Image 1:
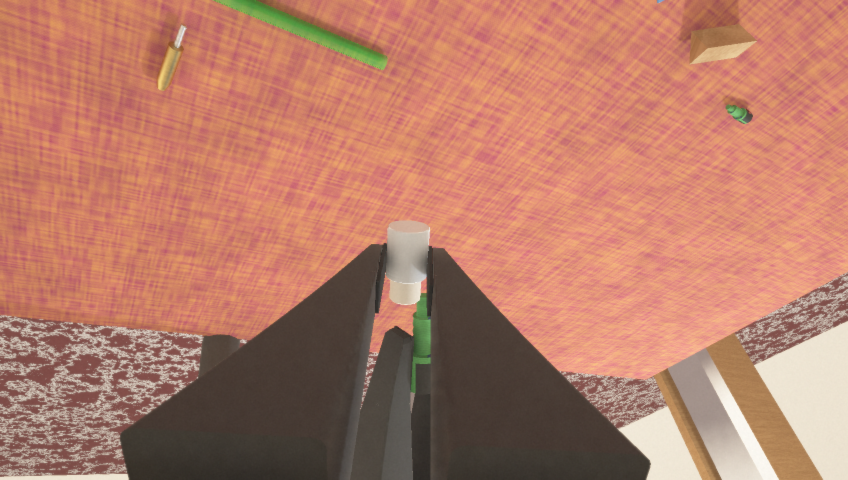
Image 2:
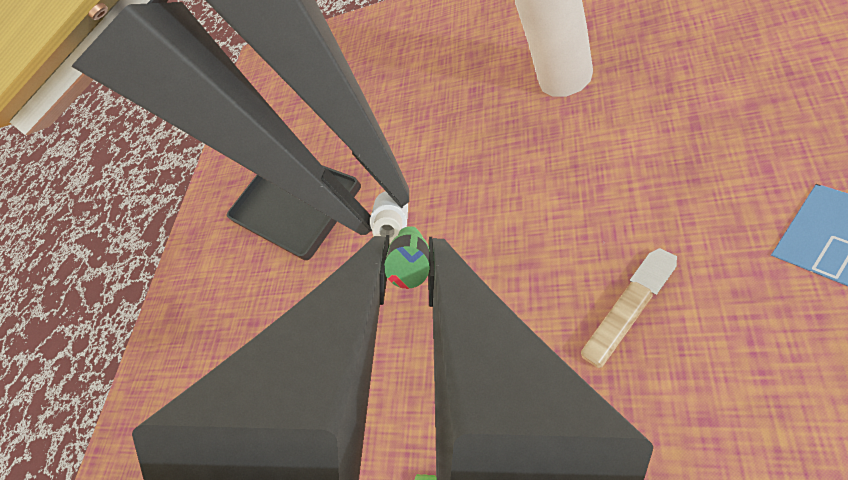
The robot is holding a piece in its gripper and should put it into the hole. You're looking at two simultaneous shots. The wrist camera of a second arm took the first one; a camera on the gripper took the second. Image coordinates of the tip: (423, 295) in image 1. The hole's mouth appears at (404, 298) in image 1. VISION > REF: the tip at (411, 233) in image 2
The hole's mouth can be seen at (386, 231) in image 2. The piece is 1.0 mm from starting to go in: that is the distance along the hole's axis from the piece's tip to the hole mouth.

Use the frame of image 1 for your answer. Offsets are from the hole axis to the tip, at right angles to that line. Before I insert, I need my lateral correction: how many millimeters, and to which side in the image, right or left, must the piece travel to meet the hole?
6.1 mm, left
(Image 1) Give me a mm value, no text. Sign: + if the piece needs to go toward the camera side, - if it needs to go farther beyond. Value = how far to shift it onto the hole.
5.3
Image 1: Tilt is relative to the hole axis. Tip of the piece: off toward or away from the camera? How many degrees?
Away, 6°
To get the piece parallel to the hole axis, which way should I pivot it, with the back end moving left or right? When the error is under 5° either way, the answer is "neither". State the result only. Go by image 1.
neither
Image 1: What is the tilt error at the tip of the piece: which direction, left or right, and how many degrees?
Left, 3°
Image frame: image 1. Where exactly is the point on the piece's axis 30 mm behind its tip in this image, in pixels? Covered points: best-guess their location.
(423, 378)
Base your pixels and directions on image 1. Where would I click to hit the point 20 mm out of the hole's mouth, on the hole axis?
(401, 353)
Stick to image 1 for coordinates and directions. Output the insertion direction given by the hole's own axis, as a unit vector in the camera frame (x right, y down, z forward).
[0.07, -0.95, -0.32]
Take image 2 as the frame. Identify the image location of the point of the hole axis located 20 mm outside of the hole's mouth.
(382, 258)
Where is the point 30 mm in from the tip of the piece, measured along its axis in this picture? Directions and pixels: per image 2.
(407, 264)
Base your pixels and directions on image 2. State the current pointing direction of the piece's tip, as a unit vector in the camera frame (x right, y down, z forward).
[0.02, -0.30, 0.96]
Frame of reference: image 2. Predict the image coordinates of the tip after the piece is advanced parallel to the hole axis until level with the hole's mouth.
(411, 232)
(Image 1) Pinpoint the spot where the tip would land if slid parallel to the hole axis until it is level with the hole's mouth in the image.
(424, 292)
